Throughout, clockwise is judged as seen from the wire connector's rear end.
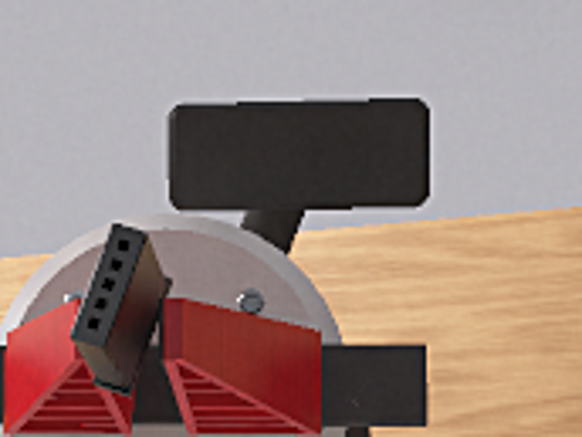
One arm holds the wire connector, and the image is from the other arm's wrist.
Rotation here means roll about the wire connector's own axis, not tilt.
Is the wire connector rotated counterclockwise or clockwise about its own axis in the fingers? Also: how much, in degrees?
Counterclockwise, 19 deg
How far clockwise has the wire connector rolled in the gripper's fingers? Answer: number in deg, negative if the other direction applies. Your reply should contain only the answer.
-19
